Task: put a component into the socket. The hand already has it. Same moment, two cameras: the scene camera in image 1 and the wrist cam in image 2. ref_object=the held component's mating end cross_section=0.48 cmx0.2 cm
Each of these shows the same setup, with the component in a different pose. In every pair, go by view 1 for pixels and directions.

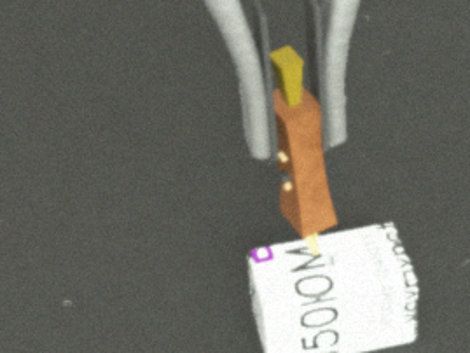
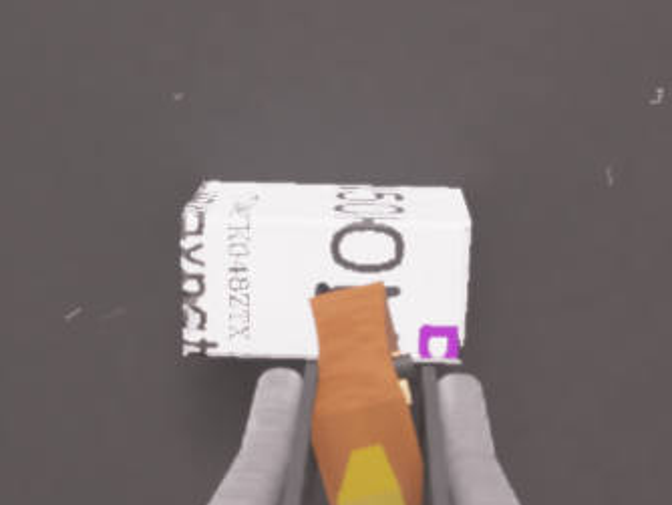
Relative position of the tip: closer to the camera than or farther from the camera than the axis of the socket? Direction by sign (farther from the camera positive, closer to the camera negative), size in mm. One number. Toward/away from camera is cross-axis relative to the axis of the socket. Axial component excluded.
-2
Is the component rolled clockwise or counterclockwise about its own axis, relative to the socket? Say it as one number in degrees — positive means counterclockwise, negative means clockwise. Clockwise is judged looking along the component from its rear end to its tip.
14.8
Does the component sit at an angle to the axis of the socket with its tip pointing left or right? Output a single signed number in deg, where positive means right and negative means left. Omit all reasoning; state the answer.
3.5
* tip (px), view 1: [312, 248]
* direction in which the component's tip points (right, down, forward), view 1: [0.16, 0.84, 0.52]

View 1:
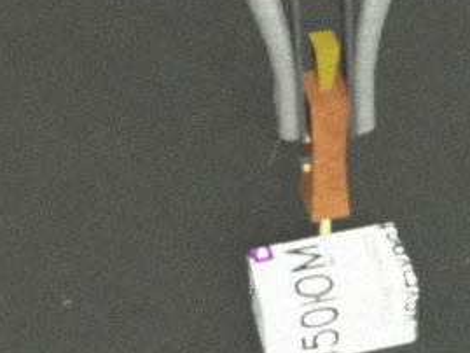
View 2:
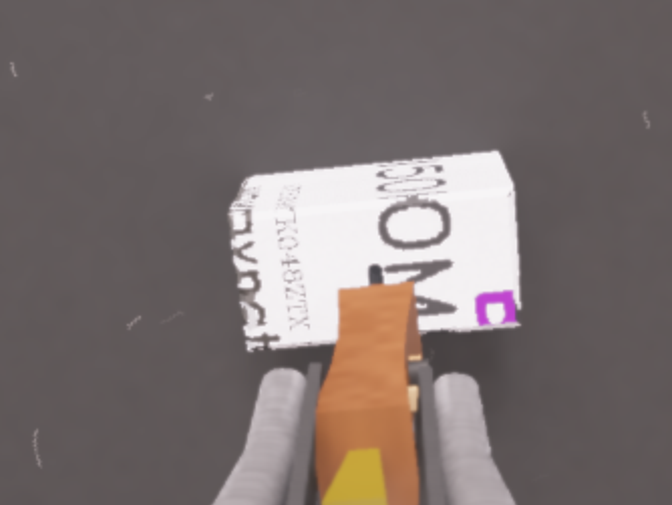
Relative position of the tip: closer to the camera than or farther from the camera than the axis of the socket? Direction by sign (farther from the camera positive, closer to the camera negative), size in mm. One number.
0
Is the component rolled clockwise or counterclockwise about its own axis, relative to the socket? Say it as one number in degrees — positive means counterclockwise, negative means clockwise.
0.7
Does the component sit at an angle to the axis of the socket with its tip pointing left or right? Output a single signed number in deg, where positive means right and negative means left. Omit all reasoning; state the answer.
-2.0
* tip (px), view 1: [324, 234]
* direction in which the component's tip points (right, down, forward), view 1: [0.06, 0.84, 0.54]

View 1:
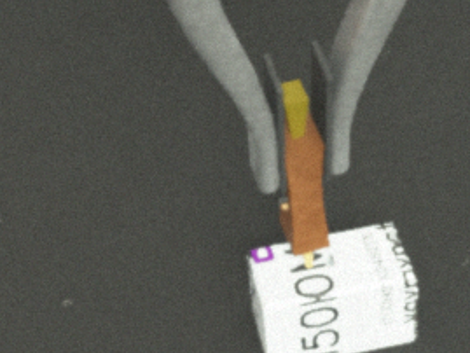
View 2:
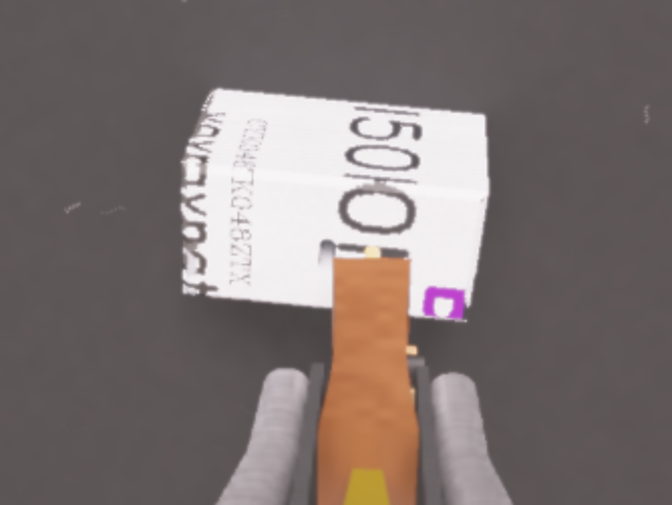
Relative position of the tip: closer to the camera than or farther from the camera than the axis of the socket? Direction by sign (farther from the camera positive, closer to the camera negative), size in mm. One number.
-3
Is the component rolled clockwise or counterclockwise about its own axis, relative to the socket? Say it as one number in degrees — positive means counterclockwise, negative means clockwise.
3.7
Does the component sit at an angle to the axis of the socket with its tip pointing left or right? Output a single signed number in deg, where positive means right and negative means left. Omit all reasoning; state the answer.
0.9
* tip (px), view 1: [307, 260]
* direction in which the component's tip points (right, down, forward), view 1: [0.12, 0.77, 0.63]

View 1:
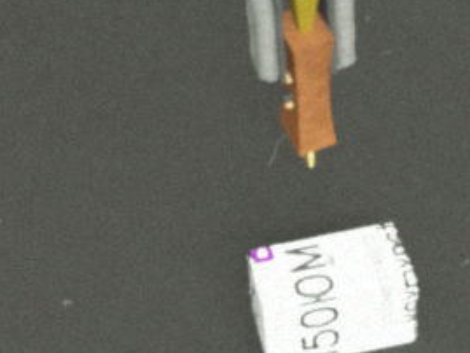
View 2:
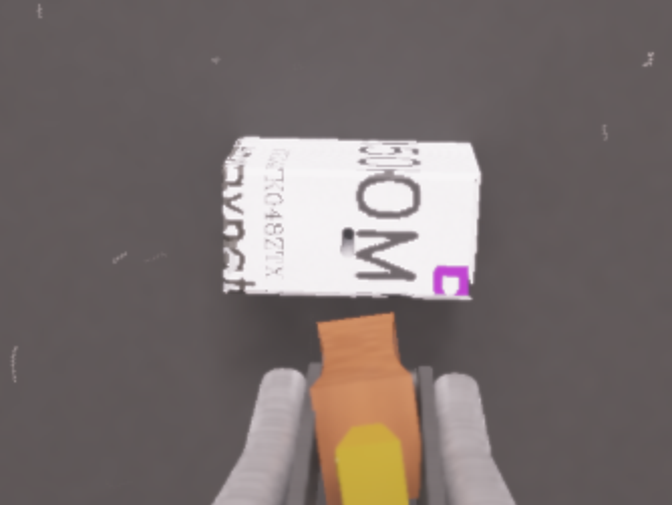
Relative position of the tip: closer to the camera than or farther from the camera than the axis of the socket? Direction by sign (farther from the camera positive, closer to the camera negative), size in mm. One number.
5
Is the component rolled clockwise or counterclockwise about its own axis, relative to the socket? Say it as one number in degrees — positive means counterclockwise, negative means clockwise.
9.0
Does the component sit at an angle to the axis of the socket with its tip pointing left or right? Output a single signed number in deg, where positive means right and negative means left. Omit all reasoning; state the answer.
-0.5
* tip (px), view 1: [308, 159]
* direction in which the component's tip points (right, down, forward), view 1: [0.10, 0.72, 0.69]
